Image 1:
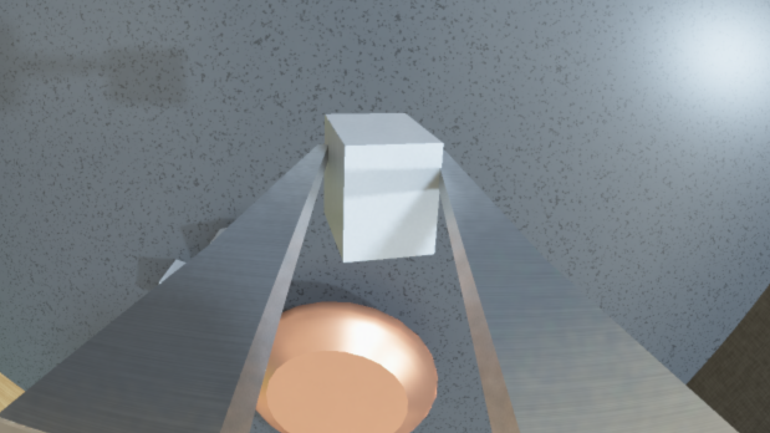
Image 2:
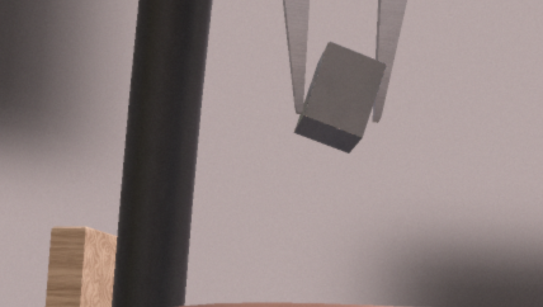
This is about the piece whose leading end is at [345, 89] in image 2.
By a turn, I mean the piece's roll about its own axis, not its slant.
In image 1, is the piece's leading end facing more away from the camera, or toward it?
Away
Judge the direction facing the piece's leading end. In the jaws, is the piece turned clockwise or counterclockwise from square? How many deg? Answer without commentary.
15° clockwise
